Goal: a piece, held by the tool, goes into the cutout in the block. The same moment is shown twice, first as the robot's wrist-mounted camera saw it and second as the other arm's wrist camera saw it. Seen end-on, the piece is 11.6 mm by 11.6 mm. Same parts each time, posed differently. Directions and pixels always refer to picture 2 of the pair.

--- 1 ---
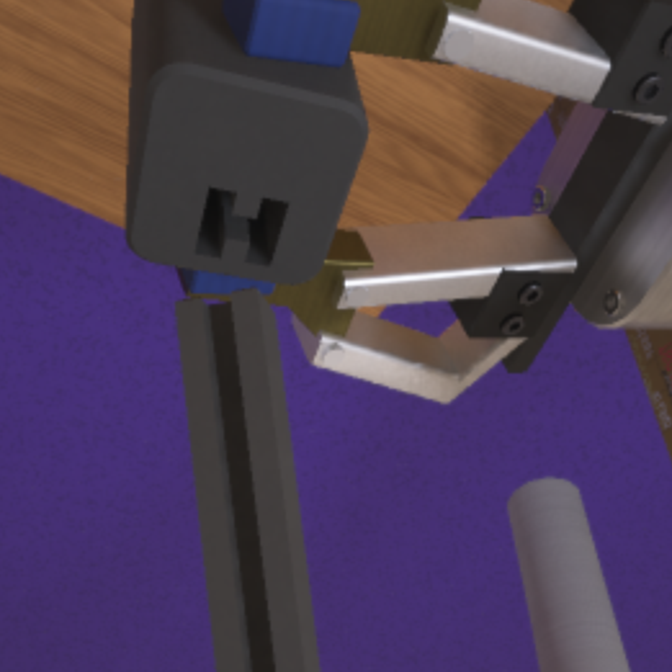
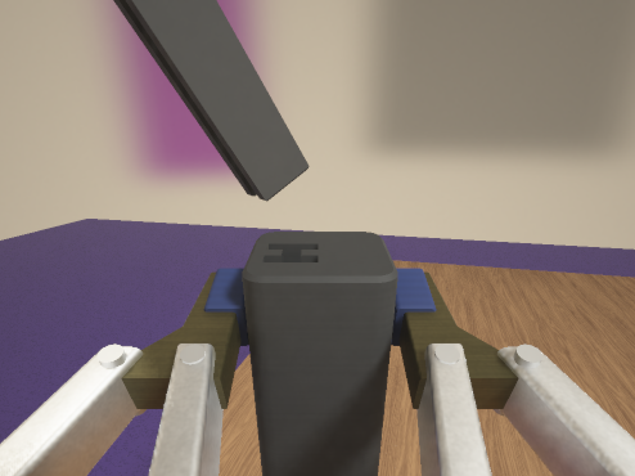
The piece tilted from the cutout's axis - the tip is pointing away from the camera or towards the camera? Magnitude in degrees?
away, 9 degrees
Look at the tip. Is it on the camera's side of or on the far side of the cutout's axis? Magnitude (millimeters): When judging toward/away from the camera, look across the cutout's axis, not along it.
far side, 2.6 mm

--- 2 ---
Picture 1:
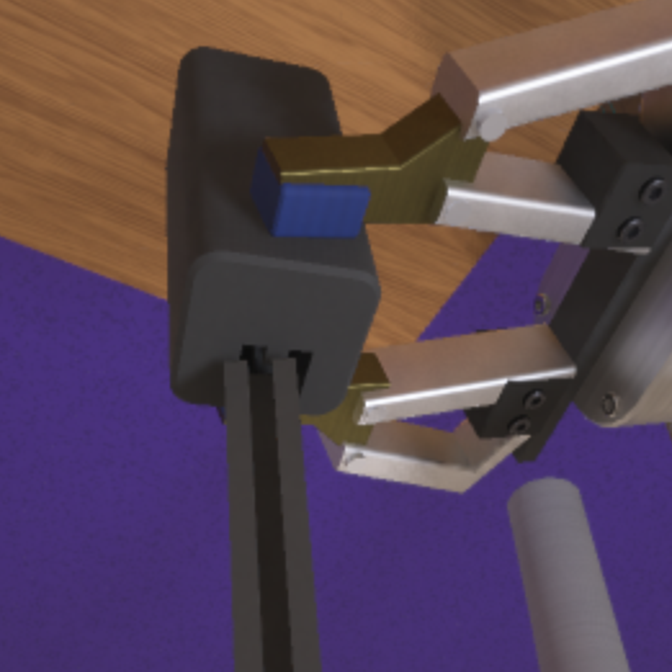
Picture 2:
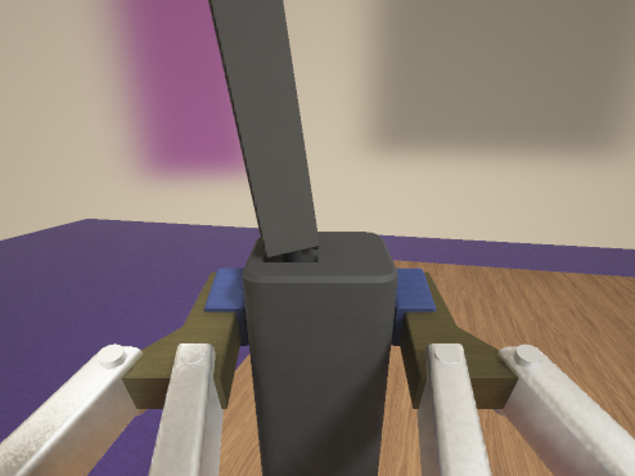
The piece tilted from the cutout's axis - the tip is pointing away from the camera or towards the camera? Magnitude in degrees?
towards, 1 degree
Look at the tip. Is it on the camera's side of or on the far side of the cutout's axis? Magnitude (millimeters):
far side, 1.8 mm

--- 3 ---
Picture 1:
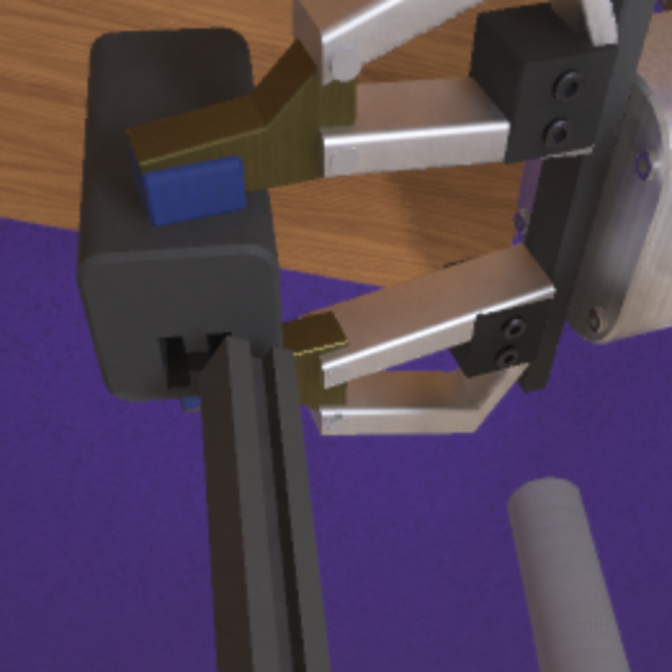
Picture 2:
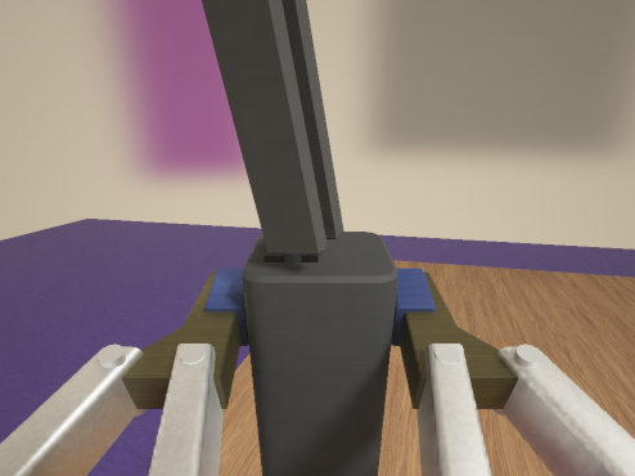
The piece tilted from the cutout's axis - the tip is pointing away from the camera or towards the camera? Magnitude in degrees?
towards, 1 degree
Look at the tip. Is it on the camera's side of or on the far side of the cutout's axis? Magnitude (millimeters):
camera's side, 8.0 mm
